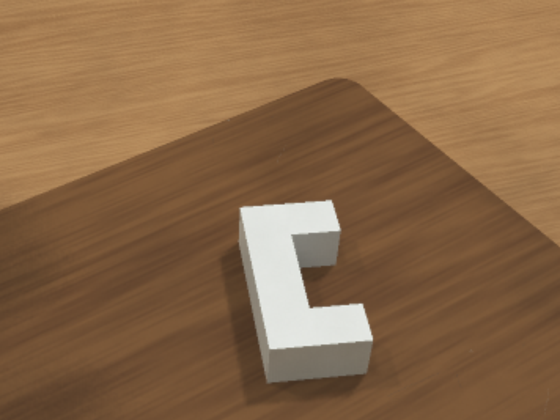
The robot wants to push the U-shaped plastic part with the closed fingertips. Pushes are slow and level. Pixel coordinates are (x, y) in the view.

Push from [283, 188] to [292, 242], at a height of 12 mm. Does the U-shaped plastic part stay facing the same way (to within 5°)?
Yes
